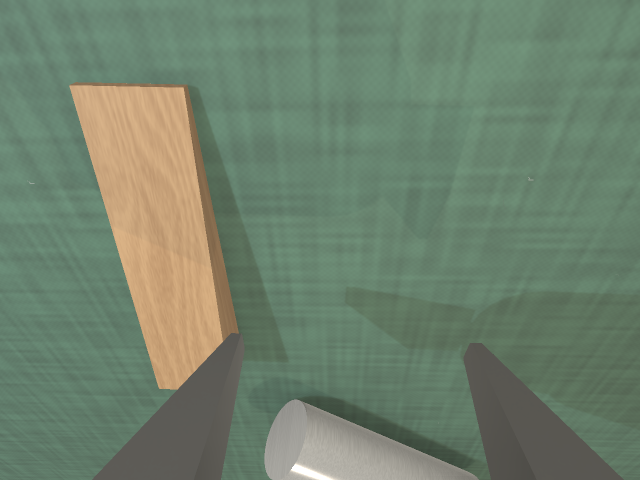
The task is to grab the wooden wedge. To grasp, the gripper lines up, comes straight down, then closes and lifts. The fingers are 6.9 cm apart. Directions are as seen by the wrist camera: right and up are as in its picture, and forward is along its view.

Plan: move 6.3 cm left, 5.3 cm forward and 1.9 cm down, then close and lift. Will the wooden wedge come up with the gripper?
Yes.

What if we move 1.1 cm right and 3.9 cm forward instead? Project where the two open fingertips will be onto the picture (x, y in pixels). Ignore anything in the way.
[288, 314] and [454, 321]

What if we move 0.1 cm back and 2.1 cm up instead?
[242, 274] and [467, 283]
